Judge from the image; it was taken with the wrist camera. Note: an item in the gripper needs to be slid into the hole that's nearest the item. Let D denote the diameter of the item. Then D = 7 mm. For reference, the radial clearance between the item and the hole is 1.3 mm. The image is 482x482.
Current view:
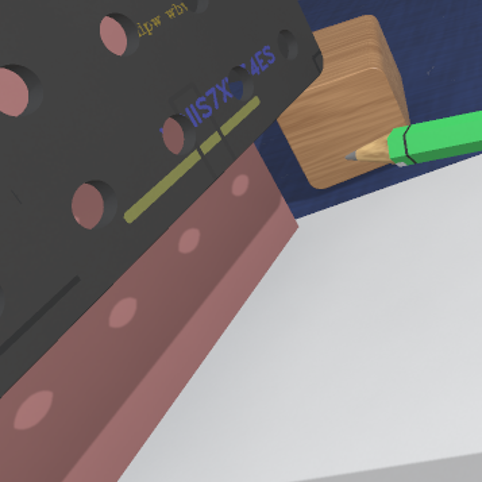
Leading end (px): (346, 157)
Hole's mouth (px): (95, 204)
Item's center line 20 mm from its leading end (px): (450, 136)
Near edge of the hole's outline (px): (71, 209)
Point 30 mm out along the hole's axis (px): (235, 176)
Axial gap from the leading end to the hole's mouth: 55 mm
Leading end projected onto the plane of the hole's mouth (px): (73, 212)

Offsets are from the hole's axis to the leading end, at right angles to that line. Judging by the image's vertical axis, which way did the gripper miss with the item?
Down

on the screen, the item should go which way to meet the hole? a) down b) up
b

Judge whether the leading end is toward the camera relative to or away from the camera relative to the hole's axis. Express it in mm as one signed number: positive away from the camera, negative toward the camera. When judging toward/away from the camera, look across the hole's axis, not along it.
-5
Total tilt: 0°
